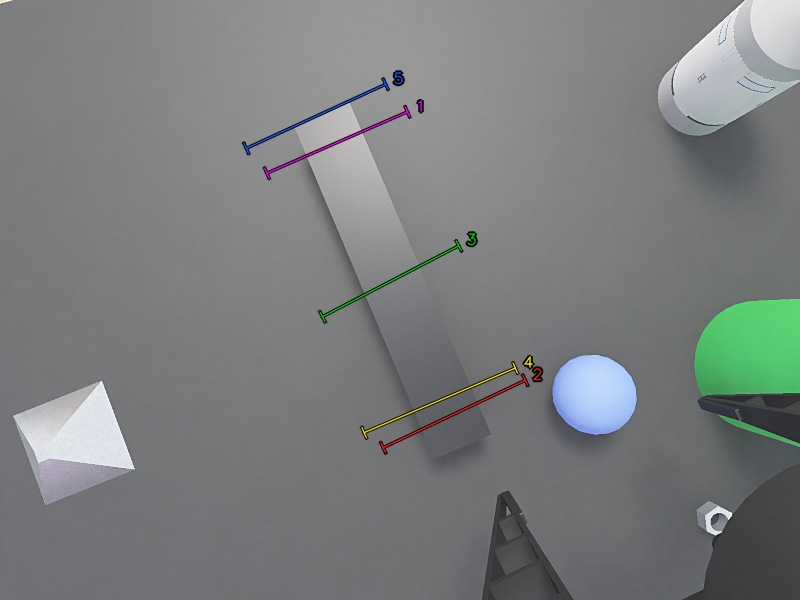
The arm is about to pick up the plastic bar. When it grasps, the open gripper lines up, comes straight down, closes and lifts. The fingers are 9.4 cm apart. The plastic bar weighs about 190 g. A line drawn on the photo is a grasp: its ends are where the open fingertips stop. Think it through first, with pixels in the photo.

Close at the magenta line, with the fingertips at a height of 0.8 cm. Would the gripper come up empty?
Open fingertips: (266, 173) and (407, 111)
Way in: clear.
The fingers overlap it by 2.3 cm from their tips.
Width at the pads: 3.3 cm
Once gripped, the pads press on it head-on.
Weight: about 190 g
Center of mass: (391, 280), 9.1 cm horizontally from the middle of where it's gripped
The pads can hold that.
Answer: No.
